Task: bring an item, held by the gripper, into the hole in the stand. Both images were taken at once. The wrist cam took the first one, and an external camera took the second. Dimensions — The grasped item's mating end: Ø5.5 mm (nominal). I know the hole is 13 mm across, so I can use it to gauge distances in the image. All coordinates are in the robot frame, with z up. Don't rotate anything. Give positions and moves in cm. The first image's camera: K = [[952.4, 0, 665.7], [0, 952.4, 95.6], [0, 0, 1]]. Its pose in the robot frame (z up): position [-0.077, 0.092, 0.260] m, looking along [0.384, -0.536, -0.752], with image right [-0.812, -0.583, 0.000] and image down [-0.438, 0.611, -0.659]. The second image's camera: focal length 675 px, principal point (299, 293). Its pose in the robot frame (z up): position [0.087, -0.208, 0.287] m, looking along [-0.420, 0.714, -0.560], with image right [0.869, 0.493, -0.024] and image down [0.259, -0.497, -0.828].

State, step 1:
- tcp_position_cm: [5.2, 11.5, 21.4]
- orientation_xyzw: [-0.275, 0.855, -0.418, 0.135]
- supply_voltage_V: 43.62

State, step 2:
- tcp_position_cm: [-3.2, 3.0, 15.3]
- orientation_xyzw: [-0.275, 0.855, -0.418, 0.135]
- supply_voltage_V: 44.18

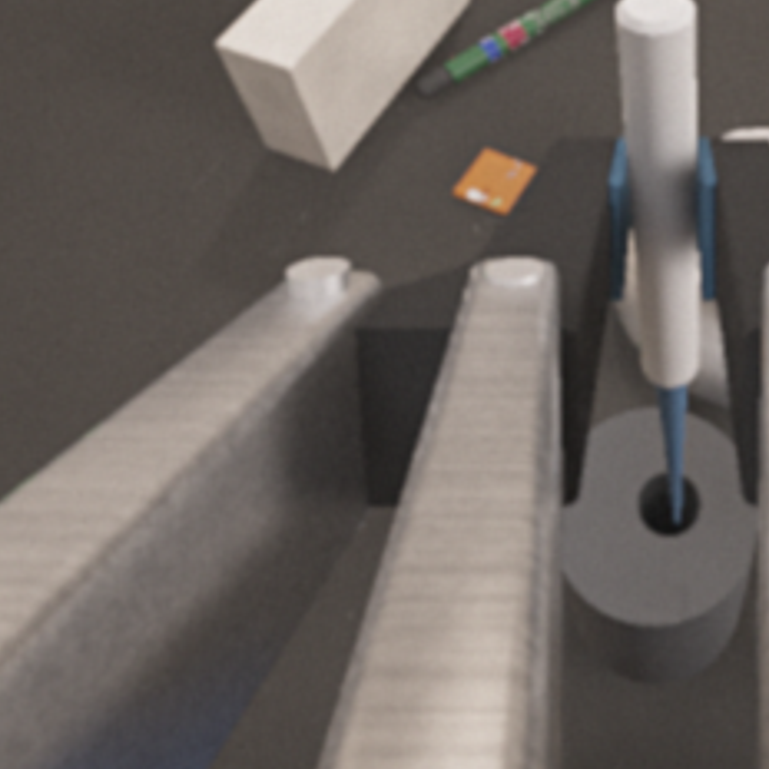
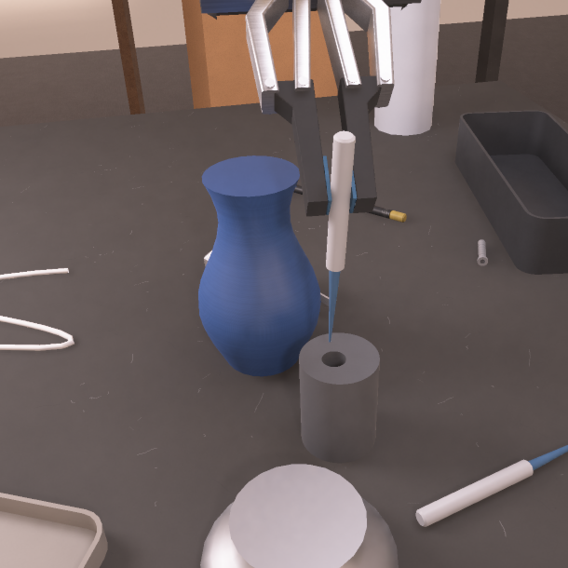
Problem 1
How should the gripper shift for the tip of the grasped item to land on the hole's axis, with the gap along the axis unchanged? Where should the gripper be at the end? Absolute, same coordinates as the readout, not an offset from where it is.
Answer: [-2.8, 2.6, 15.3]
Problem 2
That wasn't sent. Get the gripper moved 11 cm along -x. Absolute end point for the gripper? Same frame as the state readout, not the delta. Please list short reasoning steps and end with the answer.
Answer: Now at [-3.2, 3.0, 15.3]
Move by [-11.0, 0.0, 0.0]
x: -3.2 - 11.0 = -14.2
y: 3.0 + 0.0 = 3.0
z: 15.3 + 0.0 = 15.3
So: [-14.2, 3.0, 15.3]
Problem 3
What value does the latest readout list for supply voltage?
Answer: 44.18 V
